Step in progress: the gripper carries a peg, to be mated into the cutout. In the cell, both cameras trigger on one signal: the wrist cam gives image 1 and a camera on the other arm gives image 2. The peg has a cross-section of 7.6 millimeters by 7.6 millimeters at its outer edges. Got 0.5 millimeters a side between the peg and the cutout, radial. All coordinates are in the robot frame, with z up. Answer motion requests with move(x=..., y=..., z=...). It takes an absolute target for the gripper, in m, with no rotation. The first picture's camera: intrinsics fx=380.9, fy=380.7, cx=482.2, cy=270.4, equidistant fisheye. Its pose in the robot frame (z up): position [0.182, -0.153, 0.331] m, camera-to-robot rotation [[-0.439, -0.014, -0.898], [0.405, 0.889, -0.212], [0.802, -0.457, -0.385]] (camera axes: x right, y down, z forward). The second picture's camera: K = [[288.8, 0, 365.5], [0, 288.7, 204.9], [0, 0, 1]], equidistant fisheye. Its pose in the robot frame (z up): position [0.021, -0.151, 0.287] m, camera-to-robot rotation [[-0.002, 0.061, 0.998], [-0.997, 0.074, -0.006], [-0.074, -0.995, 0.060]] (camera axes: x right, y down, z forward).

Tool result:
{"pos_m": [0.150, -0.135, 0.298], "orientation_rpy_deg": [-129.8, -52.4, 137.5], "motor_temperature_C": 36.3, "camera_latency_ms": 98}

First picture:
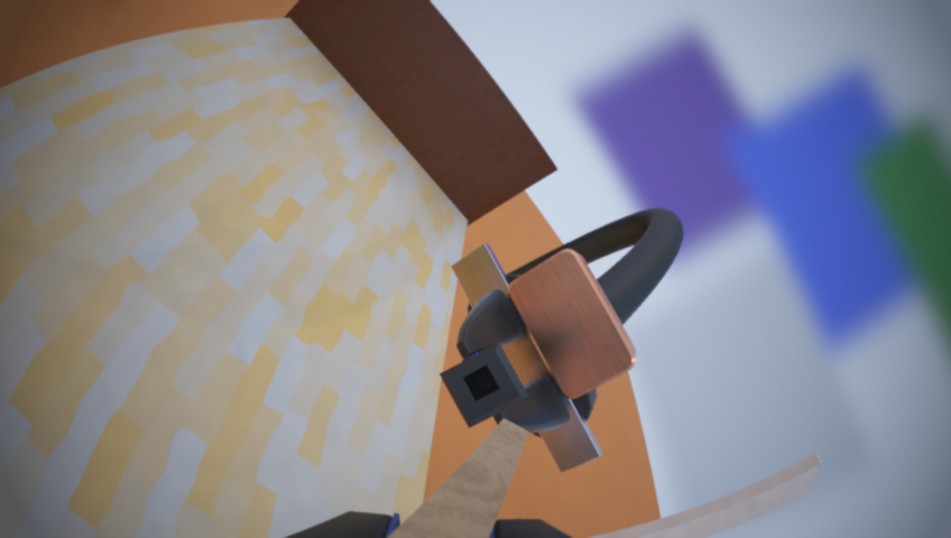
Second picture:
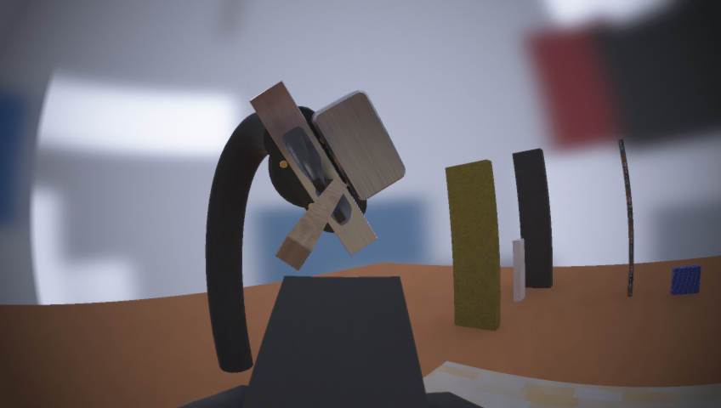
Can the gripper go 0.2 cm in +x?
move(x=0.152, y=-0.135, z=0.298)
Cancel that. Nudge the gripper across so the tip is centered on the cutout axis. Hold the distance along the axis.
move(x=0.151, y=-0.150, z=0.295)
